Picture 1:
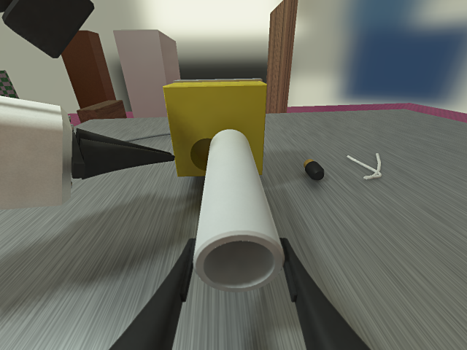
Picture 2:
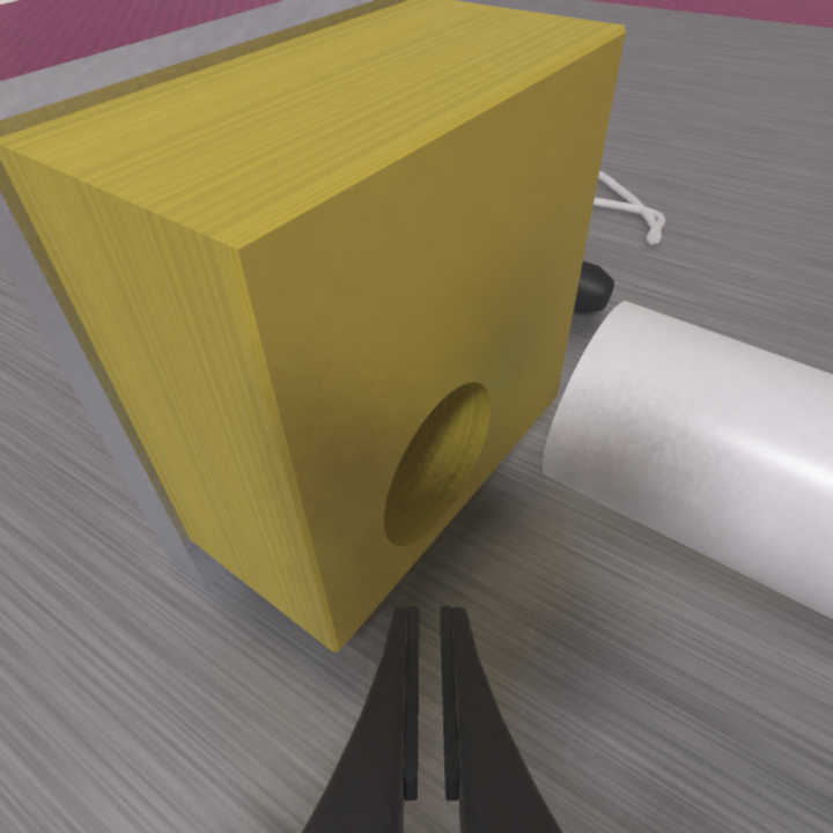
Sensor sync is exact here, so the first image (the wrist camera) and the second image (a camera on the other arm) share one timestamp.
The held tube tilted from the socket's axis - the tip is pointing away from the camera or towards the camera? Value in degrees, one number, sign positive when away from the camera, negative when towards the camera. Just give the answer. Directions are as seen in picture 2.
-2
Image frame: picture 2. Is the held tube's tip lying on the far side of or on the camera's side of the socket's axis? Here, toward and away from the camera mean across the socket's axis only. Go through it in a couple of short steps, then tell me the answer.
Picture 2: tip at (587, 391), socket at (441, 465)
Picture 1: tip at (229, 148), socket at (208, 155)
Let g be the gap along the axis, d the offset away from picture 2's camera, and s the offset downward in picture 2
s ≈ -27.3 mm
In picture 2 it looks 18.8 mm out along the axis: 0.93 g + 0.37 d + 0.04 s = 18.8
In picture 1 it looks 18.3 mm across the axis (right is positive): 0.84 d - 0.53 s = 18.3
Solving: g = 19.6 mm, d = 4.6 mm
Answer: Far side
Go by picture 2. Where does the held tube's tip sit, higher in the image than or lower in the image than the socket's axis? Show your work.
Tip at (587, 391), socket at (441, 465)
Gap along the axis ≈ 19.7 mm
Pushed straight in, it lands at (504, 355)
Its miss has a component of 127.1 px up in the image
Scale that way ≈ 4.65 px/mm
Offset = 127.1 / 4.65 = 27.3 mm
Answer: Higher
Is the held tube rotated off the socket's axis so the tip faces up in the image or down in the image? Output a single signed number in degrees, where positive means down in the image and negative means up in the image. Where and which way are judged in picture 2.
0
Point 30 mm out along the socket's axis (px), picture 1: (205, 167)
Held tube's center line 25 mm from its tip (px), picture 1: (230, 159)
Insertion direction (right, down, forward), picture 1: [-0.02, -0.47, 0.88]
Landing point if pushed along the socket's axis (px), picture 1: (229, 142)
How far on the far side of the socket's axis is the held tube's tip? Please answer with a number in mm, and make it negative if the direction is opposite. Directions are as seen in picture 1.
-18.5
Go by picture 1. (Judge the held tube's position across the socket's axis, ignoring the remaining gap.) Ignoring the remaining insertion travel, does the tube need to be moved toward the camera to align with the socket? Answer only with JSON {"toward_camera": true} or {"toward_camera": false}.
{"toward_camera": false}
